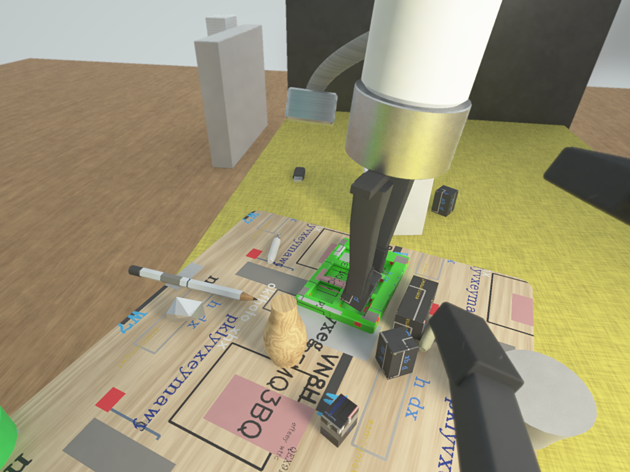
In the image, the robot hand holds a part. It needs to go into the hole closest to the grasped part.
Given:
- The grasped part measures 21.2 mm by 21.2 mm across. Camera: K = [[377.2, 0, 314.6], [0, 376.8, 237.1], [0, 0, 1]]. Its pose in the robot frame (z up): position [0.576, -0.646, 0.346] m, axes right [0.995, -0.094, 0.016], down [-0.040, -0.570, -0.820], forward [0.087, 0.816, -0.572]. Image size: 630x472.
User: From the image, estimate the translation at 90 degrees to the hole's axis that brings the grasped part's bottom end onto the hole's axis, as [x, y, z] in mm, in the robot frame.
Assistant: [2.9, 4.7, 0.0]
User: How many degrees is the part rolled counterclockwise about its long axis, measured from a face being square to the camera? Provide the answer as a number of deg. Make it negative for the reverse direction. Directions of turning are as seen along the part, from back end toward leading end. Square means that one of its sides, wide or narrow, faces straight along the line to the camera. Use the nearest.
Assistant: -7.6
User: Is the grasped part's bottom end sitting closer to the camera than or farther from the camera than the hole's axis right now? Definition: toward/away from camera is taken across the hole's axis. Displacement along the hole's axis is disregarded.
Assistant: Closer
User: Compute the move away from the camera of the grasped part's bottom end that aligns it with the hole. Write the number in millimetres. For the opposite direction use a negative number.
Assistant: 5
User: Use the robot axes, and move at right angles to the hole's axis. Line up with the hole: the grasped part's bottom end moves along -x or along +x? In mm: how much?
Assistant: +x, 3 mm
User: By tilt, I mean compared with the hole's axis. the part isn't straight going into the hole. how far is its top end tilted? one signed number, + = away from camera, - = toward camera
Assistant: +5.2°
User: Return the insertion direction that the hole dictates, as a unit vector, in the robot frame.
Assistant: [0.00, 0.00, -1.00]
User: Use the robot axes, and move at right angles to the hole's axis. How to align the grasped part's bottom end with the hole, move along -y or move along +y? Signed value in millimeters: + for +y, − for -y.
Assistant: 5
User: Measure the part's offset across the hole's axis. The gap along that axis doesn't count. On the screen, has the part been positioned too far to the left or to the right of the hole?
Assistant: It has been positioned too far to the left.
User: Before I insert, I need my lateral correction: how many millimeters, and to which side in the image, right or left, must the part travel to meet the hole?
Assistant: 2 mm, right
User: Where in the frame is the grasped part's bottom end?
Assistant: (354, 300)
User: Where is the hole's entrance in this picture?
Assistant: (356, 301)
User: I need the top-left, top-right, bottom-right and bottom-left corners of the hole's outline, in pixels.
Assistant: (349, 289), (373, 297), (363, 314), (338, 305)
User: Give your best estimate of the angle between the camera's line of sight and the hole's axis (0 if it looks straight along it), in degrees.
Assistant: 46.0°
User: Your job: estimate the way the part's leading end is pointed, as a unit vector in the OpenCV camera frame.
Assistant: [-0.30, 0.80, 0.51]
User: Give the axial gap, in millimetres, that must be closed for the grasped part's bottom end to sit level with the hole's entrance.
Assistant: 7 mm
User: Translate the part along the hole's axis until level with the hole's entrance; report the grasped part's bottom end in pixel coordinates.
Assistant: (353, 305)
